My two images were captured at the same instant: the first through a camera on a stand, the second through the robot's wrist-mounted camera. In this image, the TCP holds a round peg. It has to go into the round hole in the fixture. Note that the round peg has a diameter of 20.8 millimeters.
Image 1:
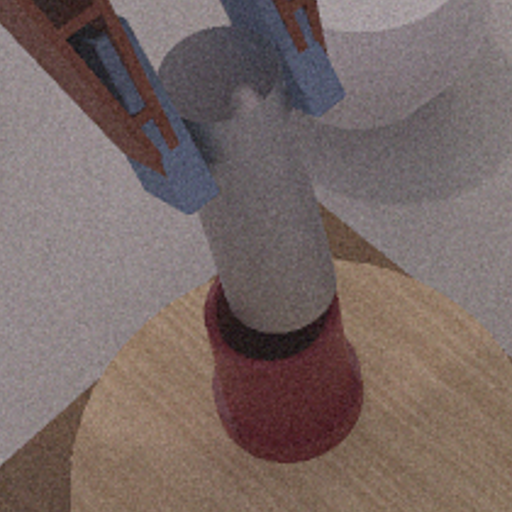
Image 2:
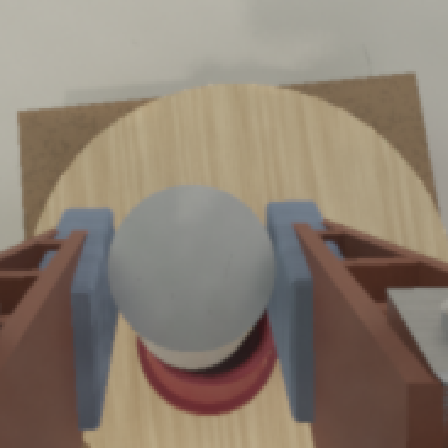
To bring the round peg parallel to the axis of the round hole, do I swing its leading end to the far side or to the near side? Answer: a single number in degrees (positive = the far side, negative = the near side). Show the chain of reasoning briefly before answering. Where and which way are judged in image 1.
If it were straight, the round peg would be seen about 31° from end-on
It's seen about 36° from end-on
Its tail end leans 36 - 31 = 5° to the far side, so its leading end points to the near side
Final answer: 5
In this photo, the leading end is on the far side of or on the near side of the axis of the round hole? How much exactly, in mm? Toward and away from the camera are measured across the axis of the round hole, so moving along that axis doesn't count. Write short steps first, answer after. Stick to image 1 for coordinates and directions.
Leading end at [281, 285], round hole at [271, 307]
Gap along the axis ≈ 5.0 mm
Pushed straight in, it lands at [284, 299]
Its miss has a component of 5.8 px to the far side
Scale that way ≈ 4.66 px/mm
Offset = 5.8 / 4.66 = 1.2 mm
Final answer: 1.2 mm to the far side
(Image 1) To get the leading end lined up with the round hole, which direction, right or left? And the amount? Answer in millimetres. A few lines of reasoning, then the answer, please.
Leading end at [281, 285], round hole at [271, 307]
Gap along the axis ≈ 5.0 mm
Pushed straight in, it lands at [284, 299]
Its miss has a component of 14.7 px right
Scale that way ≈ 5.35 px/mm
Offset = 14.7 / 5.35 = 2.7 mm
Final answer: 2.7 mm left
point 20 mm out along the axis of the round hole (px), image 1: [259, 252]
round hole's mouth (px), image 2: [208, 315]
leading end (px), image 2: [192, 309]
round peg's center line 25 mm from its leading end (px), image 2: [191, 295]
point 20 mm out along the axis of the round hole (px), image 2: [209, 293]
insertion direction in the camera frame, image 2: [0.01, 0.29, 0.96]
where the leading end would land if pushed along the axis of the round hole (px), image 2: [192, 314]
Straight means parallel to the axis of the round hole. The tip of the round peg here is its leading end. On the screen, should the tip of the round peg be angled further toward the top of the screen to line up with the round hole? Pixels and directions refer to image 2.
No
